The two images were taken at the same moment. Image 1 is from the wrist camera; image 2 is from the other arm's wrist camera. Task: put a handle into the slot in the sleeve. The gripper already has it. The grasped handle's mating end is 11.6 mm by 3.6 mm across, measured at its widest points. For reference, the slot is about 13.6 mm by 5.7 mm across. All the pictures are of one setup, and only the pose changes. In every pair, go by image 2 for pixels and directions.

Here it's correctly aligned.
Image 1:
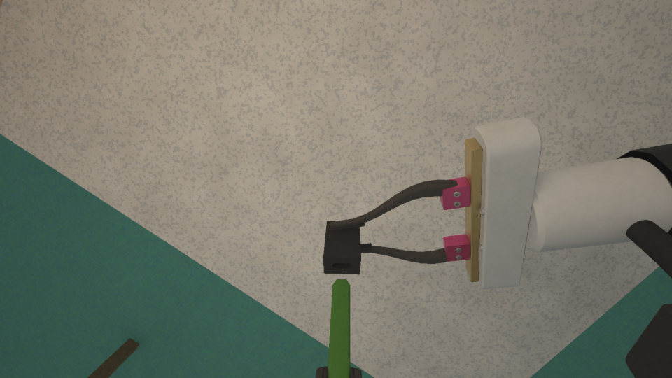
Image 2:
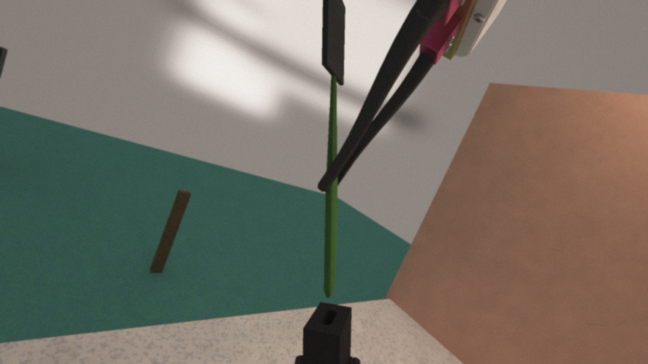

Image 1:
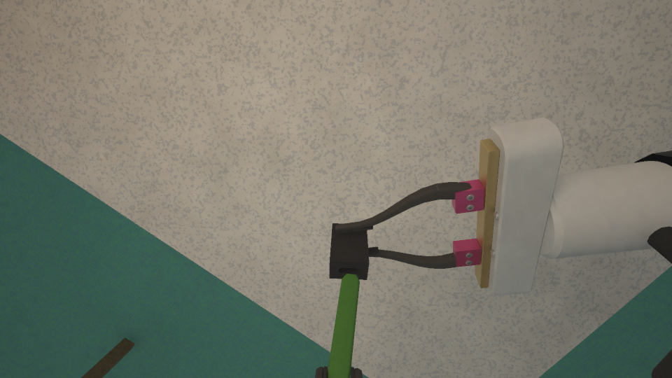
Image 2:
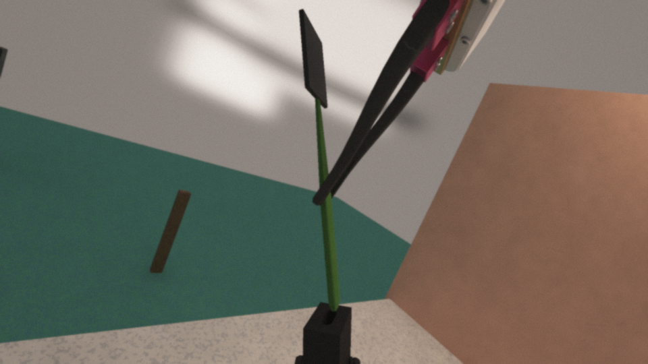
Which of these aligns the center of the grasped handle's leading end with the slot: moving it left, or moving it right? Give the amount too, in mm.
Left, 2.8 mm

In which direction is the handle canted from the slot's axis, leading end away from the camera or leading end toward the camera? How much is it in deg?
Toward, 8°

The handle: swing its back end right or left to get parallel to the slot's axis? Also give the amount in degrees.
Right, 6°

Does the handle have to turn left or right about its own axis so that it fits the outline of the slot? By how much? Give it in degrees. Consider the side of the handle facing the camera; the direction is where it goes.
Left, 1°

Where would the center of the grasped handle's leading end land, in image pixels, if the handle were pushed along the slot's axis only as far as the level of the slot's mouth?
(334, 320)

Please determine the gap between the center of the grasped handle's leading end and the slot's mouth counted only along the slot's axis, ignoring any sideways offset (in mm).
5.8 mm

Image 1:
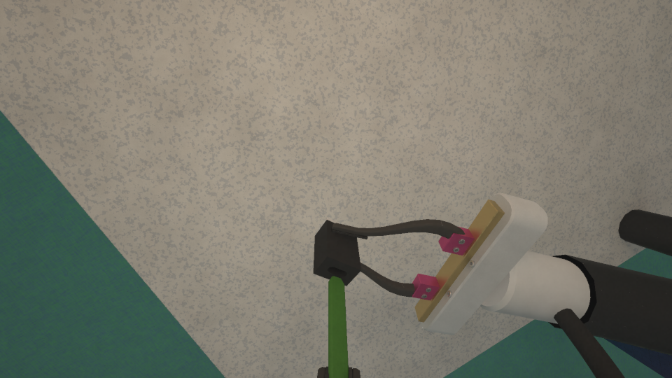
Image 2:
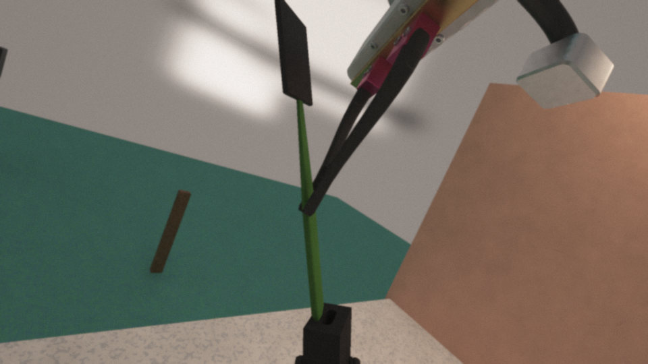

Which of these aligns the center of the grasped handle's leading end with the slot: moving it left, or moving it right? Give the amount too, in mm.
Right, 5.3 mm

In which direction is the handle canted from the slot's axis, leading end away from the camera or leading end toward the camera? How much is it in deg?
Away, 1°

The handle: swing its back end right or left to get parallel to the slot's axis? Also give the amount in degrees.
Right, 6°

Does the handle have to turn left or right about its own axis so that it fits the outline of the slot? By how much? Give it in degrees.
0°

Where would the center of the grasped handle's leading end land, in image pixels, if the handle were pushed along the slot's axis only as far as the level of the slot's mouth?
(318, 317)

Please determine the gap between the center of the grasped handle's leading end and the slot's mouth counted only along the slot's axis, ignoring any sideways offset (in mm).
0.4 mm

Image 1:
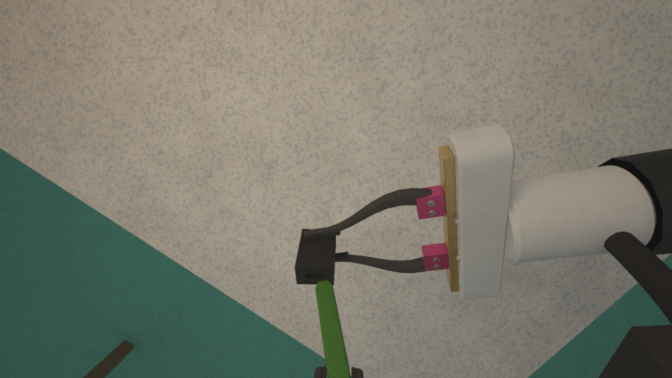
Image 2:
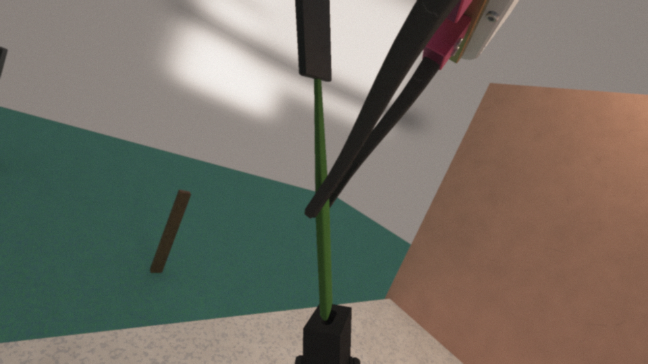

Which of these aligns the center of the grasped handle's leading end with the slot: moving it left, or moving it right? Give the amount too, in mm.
Right, 1.2 mm

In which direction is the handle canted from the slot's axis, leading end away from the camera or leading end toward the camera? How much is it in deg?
Away, 12°

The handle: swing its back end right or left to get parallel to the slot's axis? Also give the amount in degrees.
Right, 3°

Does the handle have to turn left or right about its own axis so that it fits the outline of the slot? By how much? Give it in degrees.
0°

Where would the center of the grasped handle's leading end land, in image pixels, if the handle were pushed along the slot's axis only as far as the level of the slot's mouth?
(326, 323)

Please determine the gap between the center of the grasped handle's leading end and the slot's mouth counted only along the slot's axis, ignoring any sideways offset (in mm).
4.3 mm

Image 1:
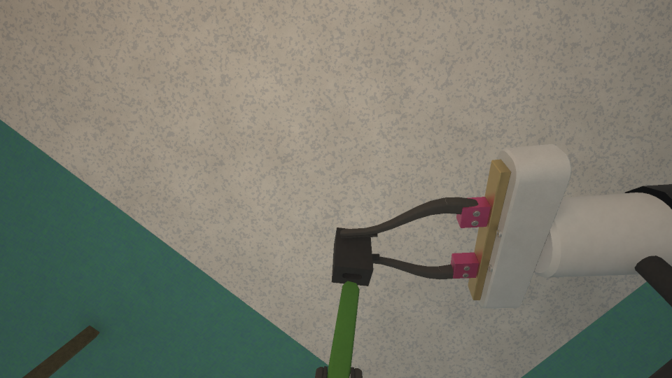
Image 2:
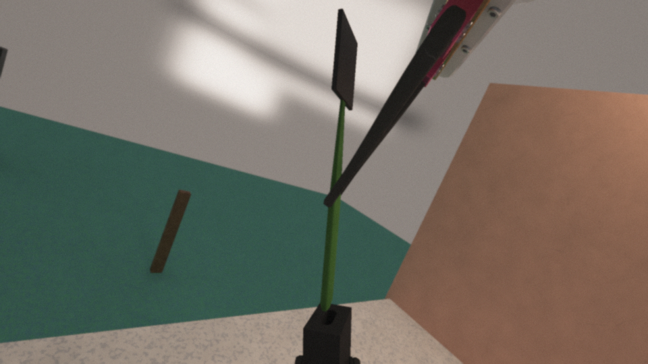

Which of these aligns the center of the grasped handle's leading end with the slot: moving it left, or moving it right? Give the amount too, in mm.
Right, 1.7 mm

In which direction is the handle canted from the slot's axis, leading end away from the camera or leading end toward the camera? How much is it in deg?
Toward, 6°

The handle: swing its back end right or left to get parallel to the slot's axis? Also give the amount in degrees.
Left, 4°

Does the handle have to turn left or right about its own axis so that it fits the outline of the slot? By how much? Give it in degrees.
Right, 3°

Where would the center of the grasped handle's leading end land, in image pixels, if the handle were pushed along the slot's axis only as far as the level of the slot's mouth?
(325, 316)

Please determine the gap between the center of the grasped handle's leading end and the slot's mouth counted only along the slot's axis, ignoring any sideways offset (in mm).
4.0 mm
